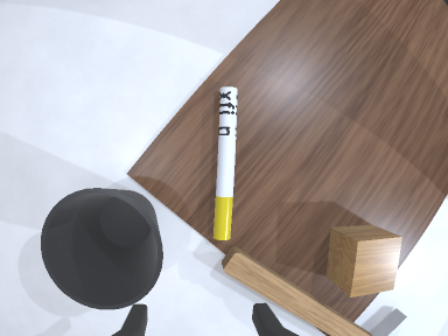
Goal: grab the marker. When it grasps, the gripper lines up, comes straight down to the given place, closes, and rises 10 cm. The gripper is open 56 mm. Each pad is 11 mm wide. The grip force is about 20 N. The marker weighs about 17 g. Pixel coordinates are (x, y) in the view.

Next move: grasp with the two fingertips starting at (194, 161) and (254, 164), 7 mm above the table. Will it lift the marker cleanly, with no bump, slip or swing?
Yes.
